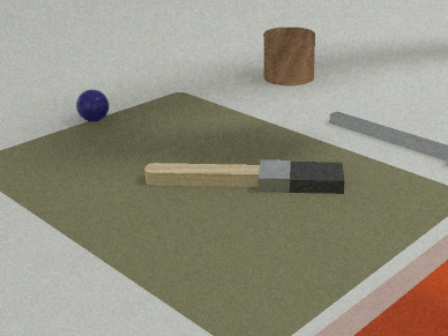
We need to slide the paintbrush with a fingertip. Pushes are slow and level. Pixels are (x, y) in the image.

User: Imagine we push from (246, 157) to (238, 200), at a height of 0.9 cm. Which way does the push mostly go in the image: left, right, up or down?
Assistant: down

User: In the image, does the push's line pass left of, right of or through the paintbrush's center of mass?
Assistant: Left of it

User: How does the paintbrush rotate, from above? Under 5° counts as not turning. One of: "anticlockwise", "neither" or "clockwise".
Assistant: anticlockwise
